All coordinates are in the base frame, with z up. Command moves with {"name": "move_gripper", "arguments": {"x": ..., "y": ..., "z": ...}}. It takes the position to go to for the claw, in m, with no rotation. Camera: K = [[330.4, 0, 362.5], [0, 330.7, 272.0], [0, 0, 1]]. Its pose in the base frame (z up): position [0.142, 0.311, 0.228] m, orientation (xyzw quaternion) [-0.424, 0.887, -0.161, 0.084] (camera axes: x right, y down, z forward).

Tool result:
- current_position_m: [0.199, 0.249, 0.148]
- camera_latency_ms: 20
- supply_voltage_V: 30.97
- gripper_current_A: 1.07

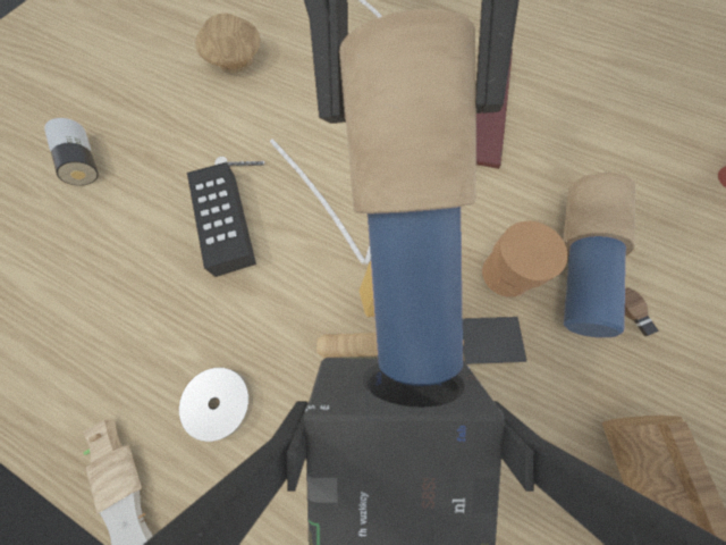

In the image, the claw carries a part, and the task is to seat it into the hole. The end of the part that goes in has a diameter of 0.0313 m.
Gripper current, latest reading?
1.07 A
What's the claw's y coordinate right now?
0.249
